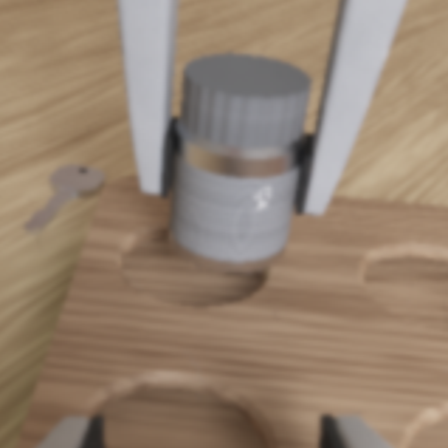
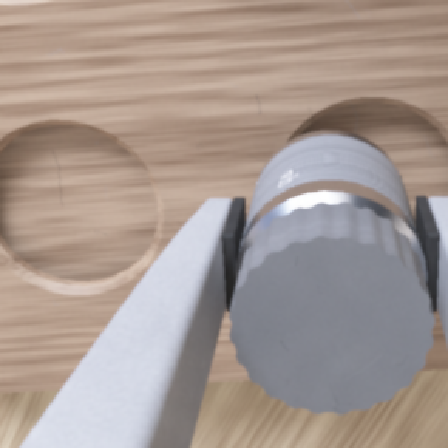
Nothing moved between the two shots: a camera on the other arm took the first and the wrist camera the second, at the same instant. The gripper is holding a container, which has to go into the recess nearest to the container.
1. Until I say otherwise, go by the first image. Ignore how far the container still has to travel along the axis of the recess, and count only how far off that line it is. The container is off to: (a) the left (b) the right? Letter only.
b
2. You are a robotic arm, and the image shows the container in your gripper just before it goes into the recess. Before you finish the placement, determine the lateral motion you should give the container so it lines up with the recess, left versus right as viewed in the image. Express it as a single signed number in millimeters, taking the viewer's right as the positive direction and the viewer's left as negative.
-9.2 mm
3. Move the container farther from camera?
Yes
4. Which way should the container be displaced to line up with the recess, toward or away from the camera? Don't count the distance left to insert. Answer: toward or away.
away
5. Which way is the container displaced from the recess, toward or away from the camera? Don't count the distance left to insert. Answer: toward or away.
toward
